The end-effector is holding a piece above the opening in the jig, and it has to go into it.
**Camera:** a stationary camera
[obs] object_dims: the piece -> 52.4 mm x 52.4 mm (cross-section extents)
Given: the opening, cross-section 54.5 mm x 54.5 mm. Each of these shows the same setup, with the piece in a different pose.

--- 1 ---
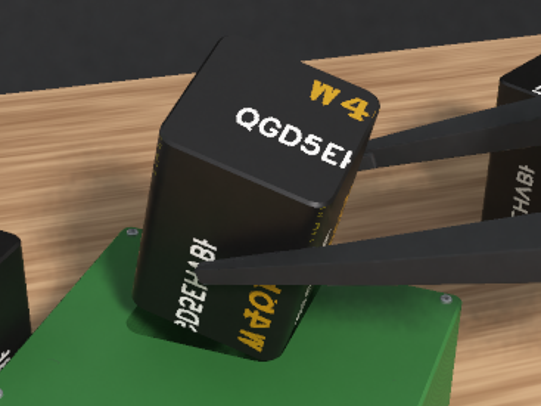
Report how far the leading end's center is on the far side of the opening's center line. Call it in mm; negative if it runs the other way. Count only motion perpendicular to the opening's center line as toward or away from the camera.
-3.2
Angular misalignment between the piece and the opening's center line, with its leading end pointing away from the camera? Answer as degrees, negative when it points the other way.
18
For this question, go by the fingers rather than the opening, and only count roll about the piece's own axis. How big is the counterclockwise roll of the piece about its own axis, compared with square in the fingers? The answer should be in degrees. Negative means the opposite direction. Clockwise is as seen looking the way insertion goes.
2
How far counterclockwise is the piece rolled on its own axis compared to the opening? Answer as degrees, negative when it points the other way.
0
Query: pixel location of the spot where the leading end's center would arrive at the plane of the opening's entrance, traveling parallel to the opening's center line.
(230, 307)
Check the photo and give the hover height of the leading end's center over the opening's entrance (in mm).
11.7

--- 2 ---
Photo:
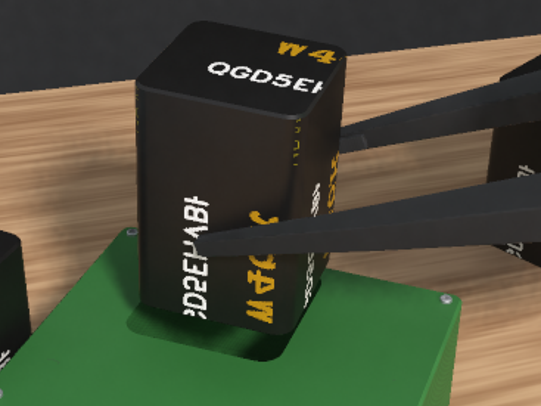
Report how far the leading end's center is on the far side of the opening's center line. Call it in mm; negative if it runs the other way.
-2.9
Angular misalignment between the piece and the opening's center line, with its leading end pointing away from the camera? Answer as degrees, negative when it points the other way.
1
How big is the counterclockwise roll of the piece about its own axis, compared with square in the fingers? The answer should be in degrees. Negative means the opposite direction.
2
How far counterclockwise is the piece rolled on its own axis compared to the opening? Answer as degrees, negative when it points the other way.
2
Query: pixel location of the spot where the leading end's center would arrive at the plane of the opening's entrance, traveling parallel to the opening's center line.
(237, 306)
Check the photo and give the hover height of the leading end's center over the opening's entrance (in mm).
11.7

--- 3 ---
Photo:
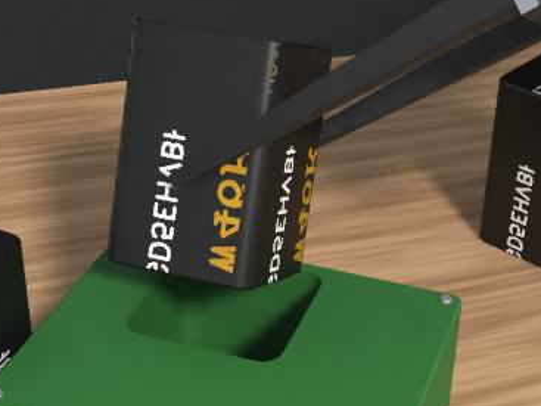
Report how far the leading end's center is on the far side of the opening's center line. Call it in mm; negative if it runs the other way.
2.8
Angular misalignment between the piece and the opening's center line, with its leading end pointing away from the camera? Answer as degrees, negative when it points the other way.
-24
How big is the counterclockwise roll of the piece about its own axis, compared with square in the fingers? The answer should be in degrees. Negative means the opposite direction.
-1
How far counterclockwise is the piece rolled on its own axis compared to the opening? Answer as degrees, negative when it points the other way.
-4
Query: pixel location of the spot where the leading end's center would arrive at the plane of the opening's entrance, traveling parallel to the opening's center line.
(206, 297)
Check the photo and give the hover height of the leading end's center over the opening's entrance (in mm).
12.3

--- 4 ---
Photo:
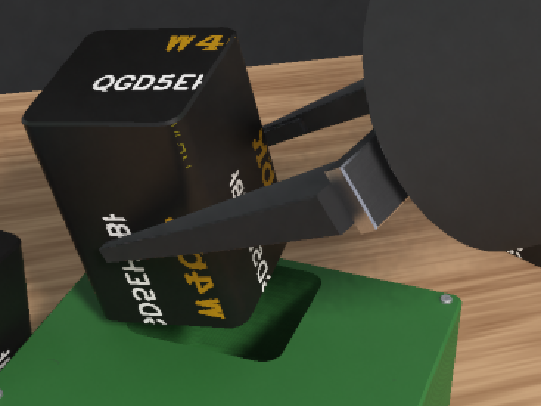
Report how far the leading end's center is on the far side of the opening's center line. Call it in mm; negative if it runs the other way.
-1.5
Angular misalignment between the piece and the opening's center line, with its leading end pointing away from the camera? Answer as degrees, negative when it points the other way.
4
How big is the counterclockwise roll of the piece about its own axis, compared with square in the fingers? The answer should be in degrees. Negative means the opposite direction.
17
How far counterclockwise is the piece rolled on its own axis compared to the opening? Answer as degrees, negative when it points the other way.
0
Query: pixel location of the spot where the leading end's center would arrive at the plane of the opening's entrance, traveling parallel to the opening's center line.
(200, 304)
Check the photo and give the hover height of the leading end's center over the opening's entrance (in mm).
13.0

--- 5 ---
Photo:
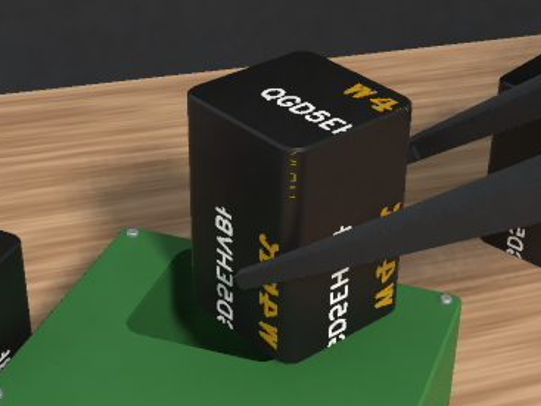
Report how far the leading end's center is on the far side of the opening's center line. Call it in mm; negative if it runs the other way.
-1.9
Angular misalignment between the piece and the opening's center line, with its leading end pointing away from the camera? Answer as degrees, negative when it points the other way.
0
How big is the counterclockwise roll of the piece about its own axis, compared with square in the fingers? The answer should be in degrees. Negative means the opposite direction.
-22
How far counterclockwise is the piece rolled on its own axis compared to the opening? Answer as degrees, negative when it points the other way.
-29
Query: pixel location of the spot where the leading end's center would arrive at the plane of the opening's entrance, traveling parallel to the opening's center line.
(294, 305)
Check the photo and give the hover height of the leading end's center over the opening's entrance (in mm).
0.9

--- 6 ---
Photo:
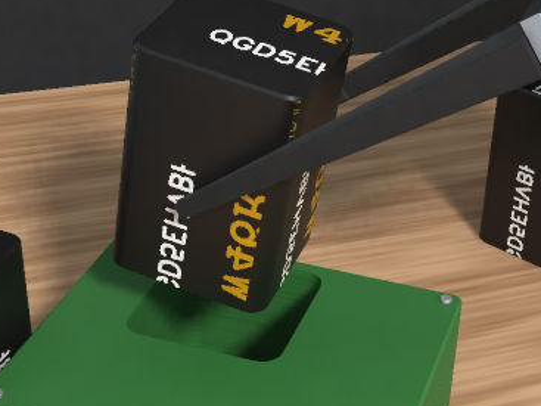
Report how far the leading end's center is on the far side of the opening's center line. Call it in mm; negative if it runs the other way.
-3.5
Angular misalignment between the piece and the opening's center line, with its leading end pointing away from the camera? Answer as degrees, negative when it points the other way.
4
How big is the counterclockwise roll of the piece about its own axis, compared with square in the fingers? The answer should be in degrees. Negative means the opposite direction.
1
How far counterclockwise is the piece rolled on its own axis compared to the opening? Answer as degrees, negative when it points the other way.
0
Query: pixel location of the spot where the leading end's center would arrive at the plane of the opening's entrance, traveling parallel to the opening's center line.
(215, 307)
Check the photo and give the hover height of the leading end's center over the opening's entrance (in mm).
24.3

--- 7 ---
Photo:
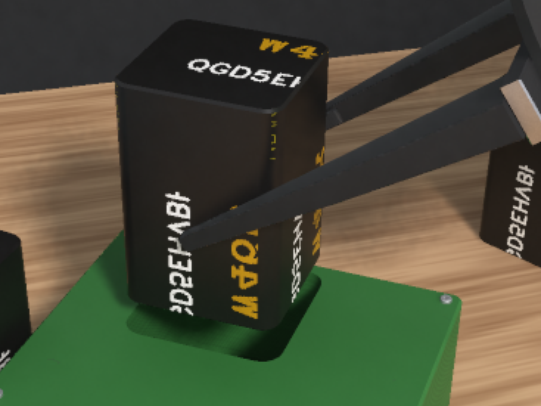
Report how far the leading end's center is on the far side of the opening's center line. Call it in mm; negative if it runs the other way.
0.0
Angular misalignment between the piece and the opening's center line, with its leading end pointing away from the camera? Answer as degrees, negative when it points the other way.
0
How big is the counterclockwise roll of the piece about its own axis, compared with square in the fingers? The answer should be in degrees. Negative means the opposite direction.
0
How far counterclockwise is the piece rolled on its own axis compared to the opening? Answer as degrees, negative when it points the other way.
0
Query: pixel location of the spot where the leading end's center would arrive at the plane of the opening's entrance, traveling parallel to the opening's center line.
(226, 301)
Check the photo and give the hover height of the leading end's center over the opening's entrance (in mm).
11.0

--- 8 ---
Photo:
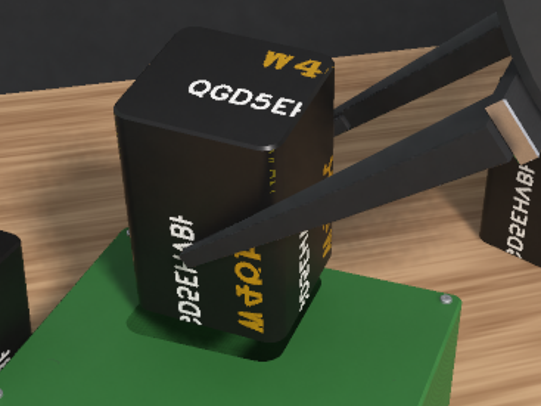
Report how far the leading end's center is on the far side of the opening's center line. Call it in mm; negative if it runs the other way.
0.6
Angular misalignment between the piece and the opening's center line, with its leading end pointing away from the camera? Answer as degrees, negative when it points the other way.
8
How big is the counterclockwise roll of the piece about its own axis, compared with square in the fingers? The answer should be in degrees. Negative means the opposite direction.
0
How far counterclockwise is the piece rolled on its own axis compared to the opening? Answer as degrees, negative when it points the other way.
-3
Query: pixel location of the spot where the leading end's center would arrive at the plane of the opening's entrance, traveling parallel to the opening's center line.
(237, 300)
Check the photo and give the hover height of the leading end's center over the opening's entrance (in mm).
9.8
